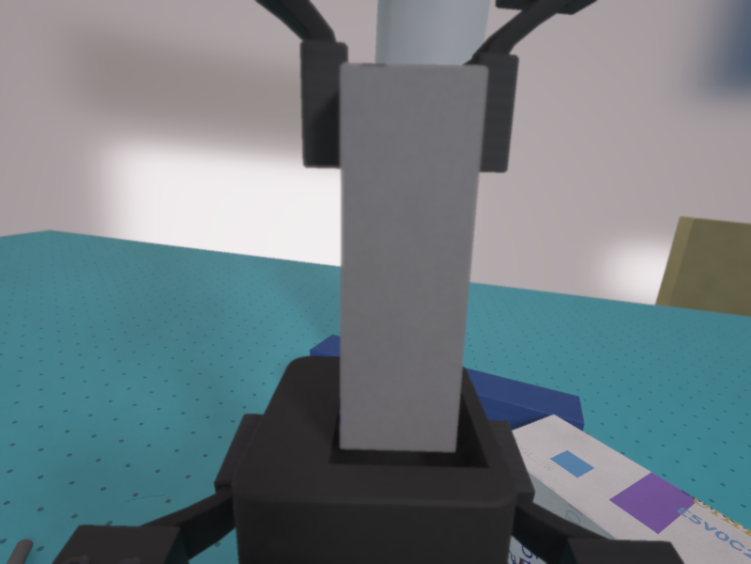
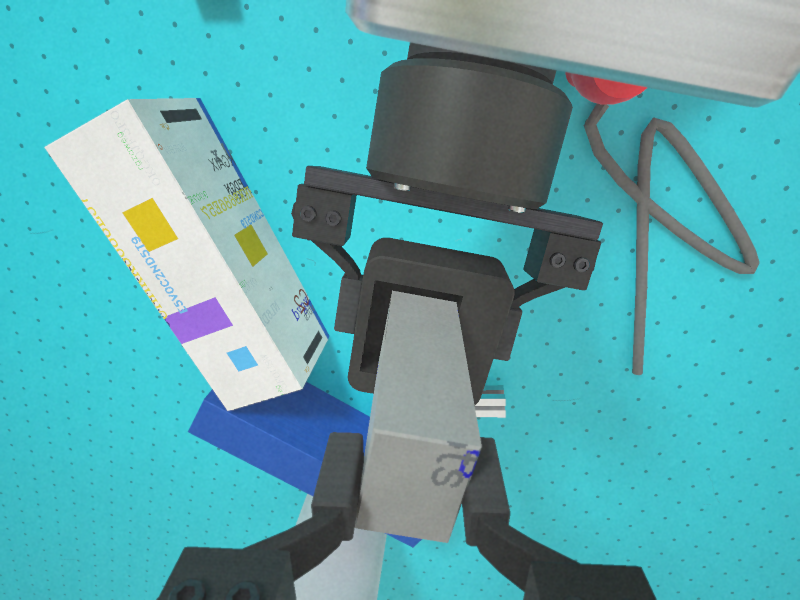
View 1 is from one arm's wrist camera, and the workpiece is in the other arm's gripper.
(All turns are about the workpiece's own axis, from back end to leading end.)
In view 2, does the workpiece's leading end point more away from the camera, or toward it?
away

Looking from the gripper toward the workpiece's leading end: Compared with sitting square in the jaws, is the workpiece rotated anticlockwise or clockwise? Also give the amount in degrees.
clockwise, 10 deg

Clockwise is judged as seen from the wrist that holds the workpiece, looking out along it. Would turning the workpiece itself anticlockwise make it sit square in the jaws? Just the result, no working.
yes

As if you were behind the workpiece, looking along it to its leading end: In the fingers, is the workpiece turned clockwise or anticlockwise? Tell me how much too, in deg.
clockwise, 10 deg
